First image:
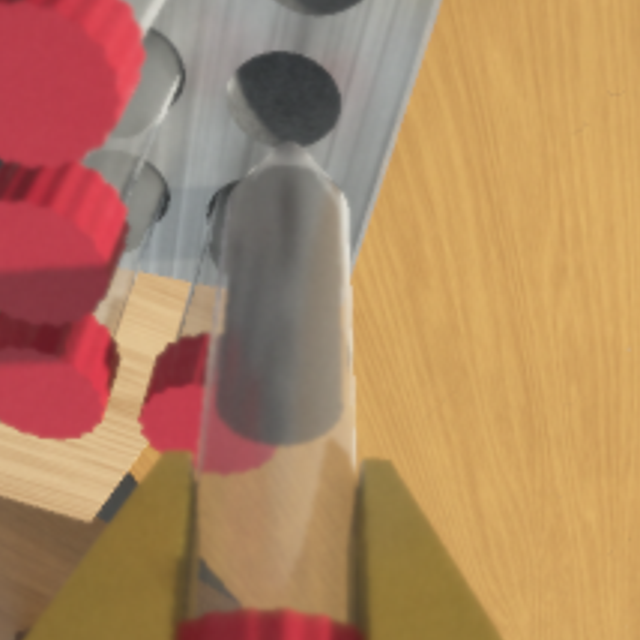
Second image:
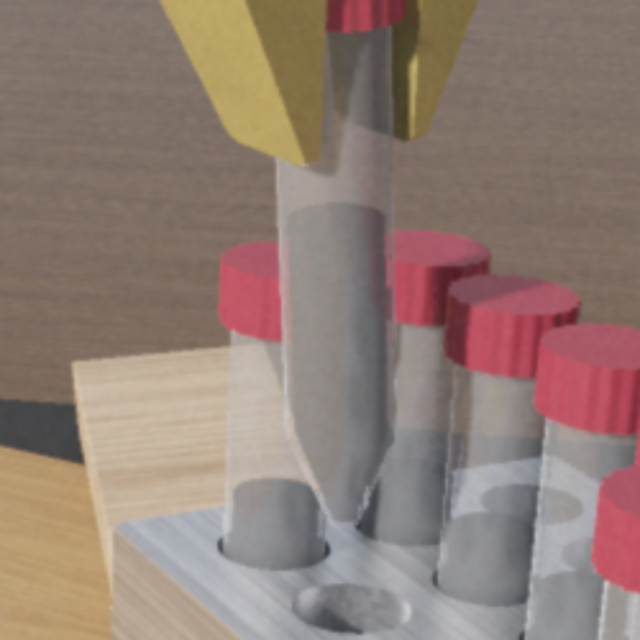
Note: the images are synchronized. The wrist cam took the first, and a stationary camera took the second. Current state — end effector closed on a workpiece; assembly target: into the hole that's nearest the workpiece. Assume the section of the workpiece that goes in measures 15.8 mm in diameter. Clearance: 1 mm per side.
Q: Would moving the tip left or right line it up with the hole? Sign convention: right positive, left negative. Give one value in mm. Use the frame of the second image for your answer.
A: 2

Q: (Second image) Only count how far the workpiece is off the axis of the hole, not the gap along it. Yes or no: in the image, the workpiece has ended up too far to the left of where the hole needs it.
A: Yes

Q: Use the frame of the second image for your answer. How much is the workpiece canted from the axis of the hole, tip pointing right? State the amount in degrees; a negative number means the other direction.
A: 4

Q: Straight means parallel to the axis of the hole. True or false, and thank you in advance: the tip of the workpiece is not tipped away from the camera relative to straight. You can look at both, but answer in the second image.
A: False

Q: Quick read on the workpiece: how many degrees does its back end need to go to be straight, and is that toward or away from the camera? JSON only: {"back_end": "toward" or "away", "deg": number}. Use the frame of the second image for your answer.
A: {"back_end": "away", "deg": 4}

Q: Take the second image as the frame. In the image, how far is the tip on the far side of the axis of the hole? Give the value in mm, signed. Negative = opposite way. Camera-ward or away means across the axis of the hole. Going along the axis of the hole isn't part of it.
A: -2

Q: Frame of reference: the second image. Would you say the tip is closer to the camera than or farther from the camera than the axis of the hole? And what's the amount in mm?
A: 2 mm closer
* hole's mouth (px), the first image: [283, 101]
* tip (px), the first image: [289, 153]
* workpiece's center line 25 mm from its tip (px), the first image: [284, 269]
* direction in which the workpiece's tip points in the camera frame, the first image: [0.03, -0.81, 0.58]
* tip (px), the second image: [344, 522]
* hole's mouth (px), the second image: [351, 608]
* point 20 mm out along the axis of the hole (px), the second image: [359, 485]
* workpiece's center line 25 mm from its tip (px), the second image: [339, 364]
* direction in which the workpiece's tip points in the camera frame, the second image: [-0.03, 0.88, 0.47]
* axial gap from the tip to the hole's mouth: 15 mm
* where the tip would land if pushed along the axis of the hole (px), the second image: [338, 613]
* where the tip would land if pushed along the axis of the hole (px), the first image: [301, 101]

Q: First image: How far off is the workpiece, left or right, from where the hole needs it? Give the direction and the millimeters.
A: 3 mm right

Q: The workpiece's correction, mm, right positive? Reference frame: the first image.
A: -3 mm
